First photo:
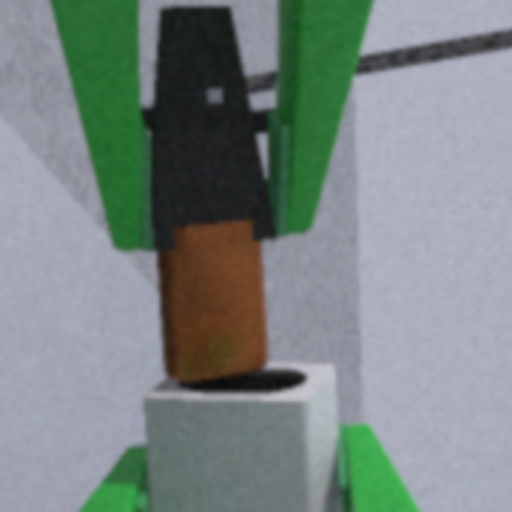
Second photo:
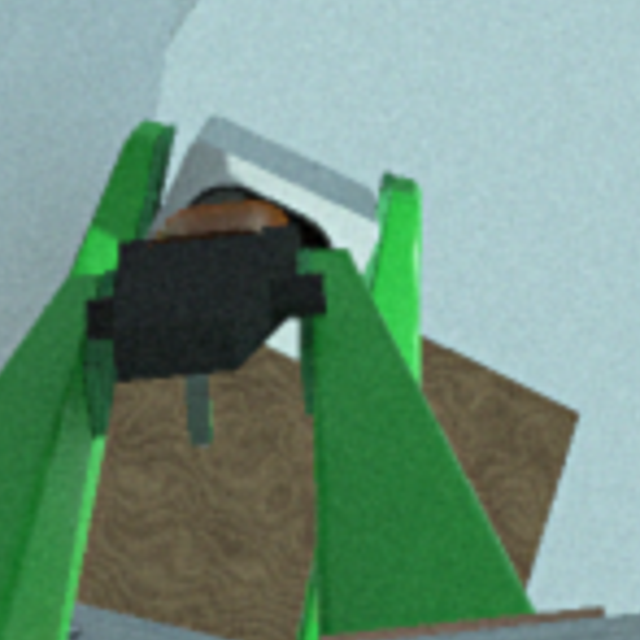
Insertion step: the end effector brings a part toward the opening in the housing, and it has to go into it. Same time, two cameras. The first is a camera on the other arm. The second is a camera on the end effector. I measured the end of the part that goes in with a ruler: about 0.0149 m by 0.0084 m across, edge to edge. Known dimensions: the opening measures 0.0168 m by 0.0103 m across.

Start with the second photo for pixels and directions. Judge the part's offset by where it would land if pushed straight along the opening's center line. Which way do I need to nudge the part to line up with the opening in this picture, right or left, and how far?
Right, 3.3 mm

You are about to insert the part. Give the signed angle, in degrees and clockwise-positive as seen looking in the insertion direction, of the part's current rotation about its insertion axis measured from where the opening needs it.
-31°

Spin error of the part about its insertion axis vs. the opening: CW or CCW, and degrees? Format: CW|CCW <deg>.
CCW 31

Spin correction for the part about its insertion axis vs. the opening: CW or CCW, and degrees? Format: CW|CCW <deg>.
CW 31

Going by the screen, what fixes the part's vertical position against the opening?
Bring it lower

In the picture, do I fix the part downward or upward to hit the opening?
Fix it downward in the picture.

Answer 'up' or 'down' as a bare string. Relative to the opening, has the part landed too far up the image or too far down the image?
up

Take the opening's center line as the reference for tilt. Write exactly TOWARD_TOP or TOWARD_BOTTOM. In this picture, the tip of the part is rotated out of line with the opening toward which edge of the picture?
TOWARD_BOTTOM

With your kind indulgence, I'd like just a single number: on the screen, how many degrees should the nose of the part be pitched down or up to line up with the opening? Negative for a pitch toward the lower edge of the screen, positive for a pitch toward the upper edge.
+2°
